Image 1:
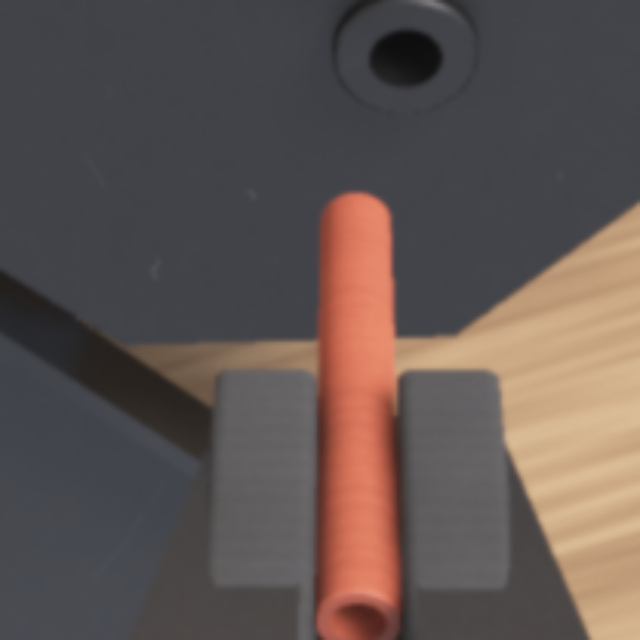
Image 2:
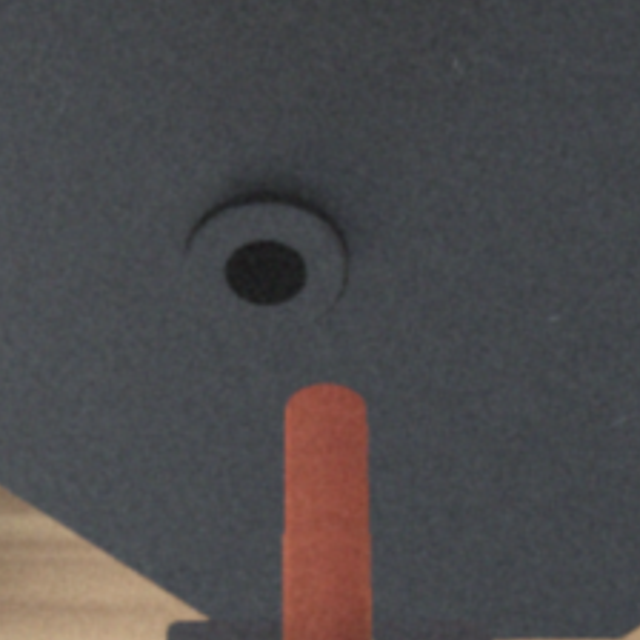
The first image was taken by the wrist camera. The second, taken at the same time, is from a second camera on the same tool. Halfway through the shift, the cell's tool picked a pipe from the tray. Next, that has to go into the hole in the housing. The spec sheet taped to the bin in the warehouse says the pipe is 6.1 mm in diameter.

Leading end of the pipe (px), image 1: (355, 222)
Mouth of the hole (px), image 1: (405, 58)
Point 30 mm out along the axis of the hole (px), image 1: (418, 273)
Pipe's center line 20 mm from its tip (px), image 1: (356, 367)
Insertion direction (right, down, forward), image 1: [0.06, -0.64, 0.76]
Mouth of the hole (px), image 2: (265, 273)
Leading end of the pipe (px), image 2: (326, 411)
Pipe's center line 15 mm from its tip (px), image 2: (327, 564)
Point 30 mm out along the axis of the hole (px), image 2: (255, 518)
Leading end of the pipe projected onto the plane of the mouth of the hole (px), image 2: (327, 249)
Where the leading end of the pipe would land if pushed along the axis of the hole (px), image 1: (351, 80)

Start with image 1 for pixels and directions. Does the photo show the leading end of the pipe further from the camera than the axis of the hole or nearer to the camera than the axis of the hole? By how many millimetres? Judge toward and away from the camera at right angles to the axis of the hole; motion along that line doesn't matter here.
2 mm further

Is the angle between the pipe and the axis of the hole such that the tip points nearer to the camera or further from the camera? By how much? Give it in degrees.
6 degrees further

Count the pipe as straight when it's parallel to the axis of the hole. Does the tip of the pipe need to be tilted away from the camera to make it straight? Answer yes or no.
no

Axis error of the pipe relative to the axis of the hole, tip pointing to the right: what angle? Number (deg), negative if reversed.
0

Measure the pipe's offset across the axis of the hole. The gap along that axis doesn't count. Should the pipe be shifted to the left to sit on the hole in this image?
No

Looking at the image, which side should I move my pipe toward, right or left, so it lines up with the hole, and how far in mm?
Right, 5 mm
